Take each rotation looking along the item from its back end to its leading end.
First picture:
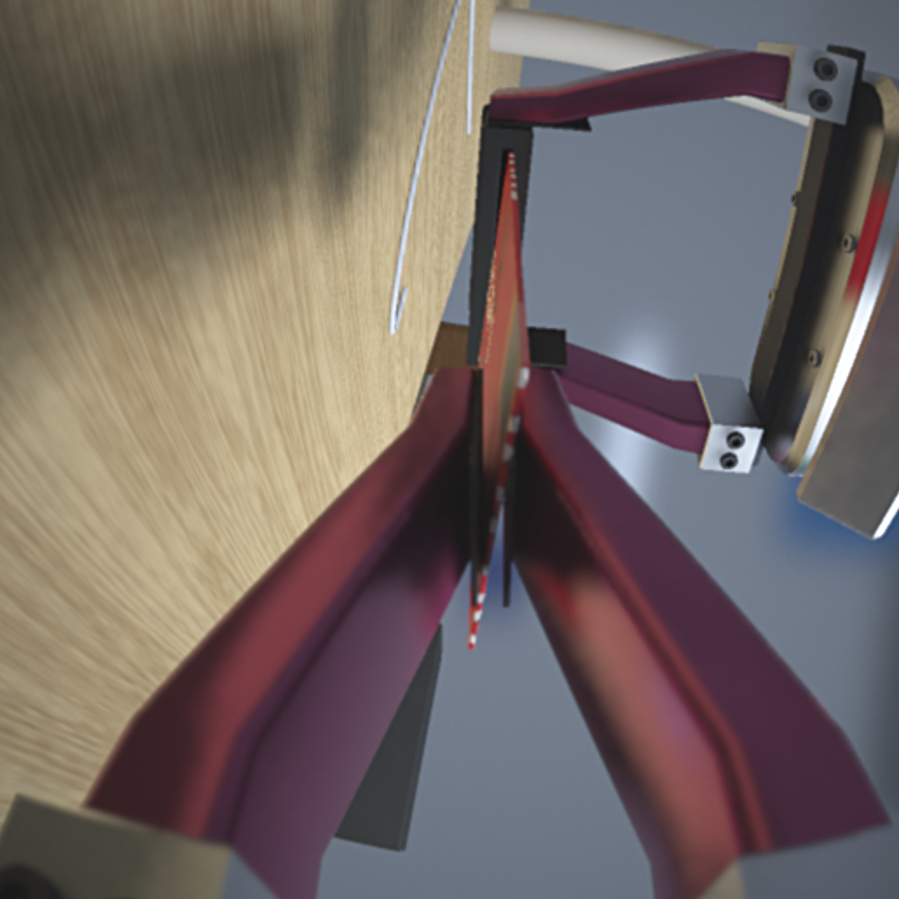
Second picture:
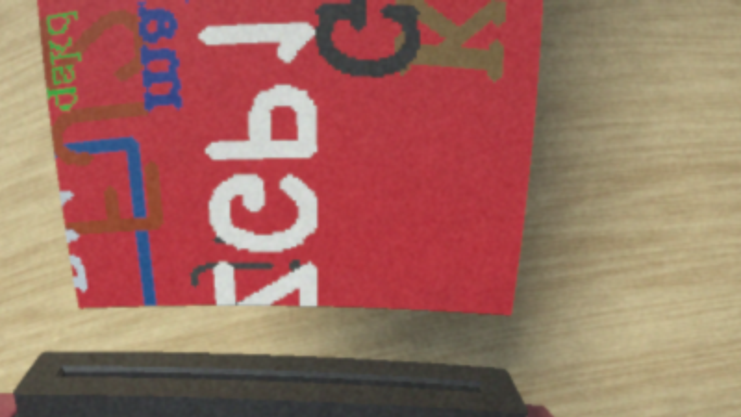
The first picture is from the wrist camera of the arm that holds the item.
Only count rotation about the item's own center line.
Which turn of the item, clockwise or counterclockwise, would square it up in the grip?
Counterclockwise
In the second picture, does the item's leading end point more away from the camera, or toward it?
Away
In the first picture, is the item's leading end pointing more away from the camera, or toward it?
Away
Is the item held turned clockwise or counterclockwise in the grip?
Clockwise
